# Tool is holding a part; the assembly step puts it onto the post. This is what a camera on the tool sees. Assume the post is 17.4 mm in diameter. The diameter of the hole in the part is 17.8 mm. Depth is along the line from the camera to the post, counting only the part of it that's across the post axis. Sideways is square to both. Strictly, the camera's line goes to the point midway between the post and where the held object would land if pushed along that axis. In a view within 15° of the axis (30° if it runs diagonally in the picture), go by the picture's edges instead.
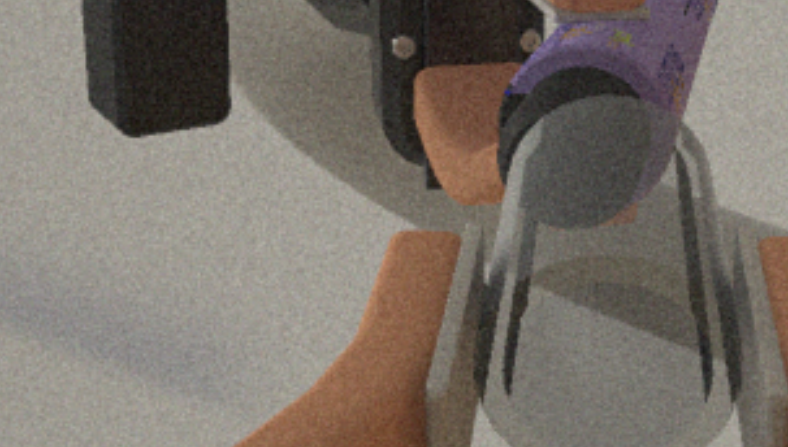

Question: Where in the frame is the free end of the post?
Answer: (562, 171)

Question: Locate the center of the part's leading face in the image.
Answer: (610, 189)

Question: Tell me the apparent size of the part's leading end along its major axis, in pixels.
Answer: 205

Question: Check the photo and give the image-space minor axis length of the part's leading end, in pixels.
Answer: 182

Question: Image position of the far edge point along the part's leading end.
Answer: (568, 270)

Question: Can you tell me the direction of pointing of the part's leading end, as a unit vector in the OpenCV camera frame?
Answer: [0.02, -0.37, 0.93]

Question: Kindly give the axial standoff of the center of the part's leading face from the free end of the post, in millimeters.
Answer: 5

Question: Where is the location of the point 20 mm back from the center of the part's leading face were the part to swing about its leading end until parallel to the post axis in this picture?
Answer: (581, 257)

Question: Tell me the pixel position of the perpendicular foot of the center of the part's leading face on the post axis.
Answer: (555, 184)

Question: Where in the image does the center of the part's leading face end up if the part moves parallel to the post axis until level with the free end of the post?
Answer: (616, 175)

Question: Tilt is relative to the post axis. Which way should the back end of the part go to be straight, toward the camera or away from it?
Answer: Toward the camera, by 3°.

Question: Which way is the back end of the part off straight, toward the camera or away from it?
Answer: Away from the camera, by 3°.

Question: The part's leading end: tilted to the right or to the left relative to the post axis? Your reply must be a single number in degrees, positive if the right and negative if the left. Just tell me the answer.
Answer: -10

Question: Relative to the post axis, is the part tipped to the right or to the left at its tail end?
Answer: Right

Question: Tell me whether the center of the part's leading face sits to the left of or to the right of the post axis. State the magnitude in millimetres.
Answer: 6 mm right
